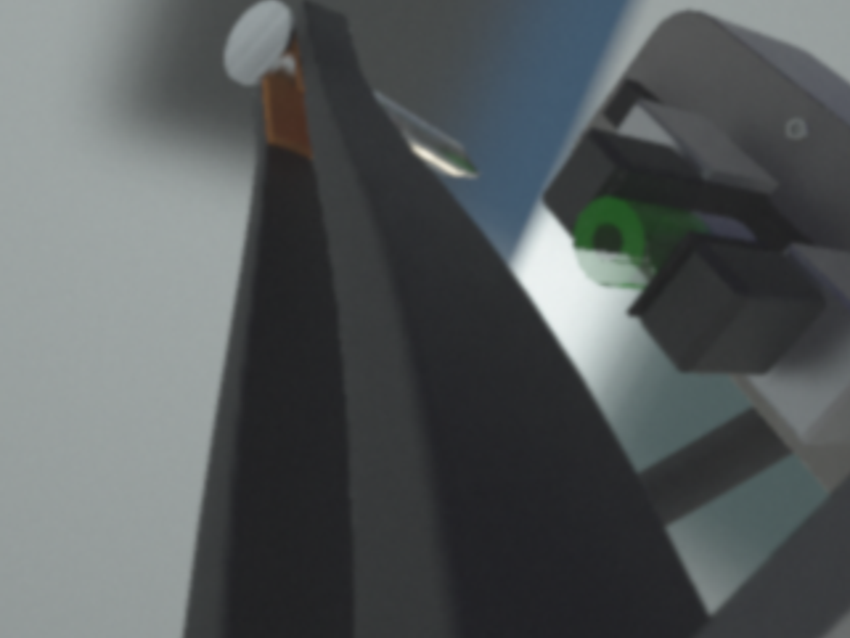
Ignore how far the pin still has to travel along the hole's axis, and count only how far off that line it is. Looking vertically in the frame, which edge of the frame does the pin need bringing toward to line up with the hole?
The bottom edge
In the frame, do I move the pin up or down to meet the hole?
down
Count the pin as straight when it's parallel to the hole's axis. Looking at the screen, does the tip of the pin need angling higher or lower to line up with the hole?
Higher
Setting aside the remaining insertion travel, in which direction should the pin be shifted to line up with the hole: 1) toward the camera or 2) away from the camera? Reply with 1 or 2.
1
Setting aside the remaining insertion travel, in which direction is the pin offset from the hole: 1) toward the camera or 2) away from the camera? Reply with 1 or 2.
2
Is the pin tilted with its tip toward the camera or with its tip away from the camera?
It's tilted 9° with its tip away from the camera.
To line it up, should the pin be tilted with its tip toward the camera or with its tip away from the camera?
Tilt it 9° with its tip toward the camera.
